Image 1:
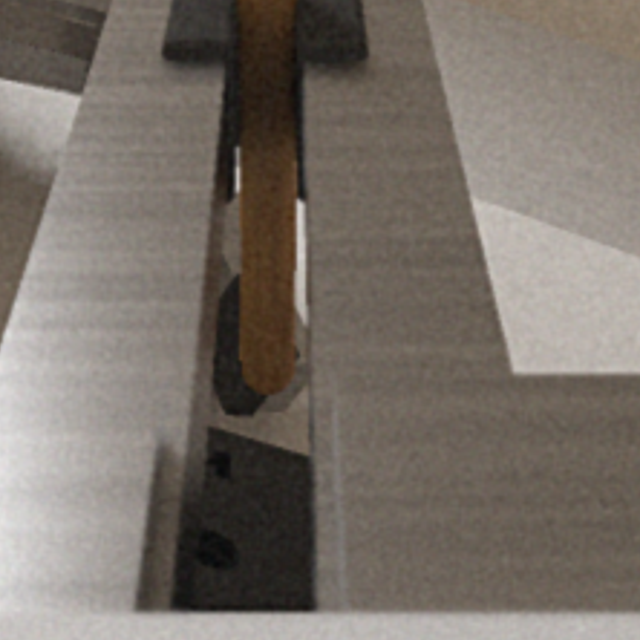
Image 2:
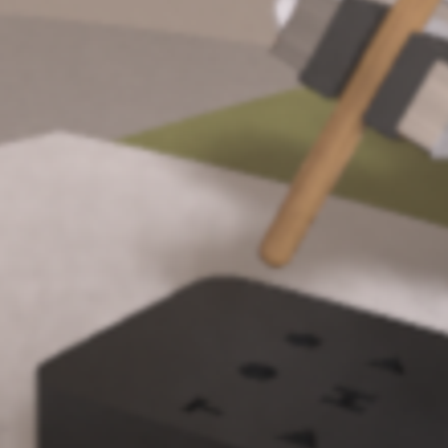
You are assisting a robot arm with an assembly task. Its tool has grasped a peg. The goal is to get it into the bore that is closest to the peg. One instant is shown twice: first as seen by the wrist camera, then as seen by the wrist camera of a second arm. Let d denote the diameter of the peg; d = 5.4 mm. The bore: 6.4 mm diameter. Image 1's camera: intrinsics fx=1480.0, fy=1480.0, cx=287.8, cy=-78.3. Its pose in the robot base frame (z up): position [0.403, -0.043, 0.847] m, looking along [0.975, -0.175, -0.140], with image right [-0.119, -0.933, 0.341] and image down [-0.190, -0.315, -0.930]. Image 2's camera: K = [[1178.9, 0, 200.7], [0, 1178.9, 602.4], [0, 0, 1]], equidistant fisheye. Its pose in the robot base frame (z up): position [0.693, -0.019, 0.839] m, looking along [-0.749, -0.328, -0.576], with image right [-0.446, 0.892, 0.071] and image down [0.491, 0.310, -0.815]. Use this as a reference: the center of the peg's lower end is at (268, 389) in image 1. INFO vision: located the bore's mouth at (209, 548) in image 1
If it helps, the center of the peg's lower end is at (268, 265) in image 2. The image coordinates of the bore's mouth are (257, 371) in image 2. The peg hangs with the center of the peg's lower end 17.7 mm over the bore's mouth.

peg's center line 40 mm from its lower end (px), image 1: (267, 10)
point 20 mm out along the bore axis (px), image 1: (277, 370)
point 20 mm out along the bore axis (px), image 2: (270, 250)
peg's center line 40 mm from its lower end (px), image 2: (399, 32)
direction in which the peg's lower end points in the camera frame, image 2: [-0.43, 0.70, 0.57]
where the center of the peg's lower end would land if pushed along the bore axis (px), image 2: (257, 372)
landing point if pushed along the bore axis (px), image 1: (209, 545)

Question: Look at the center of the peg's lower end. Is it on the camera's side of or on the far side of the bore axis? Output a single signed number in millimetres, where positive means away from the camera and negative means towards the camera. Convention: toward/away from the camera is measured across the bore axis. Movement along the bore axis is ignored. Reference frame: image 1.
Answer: 0

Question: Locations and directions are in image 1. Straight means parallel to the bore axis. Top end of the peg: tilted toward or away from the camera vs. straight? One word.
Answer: toward

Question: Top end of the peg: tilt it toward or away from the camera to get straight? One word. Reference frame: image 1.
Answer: away

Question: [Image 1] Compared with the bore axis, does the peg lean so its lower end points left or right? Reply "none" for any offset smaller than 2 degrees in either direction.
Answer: right

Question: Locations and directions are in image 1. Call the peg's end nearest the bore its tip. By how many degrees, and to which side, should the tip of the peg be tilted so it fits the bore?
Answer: 18° to the left
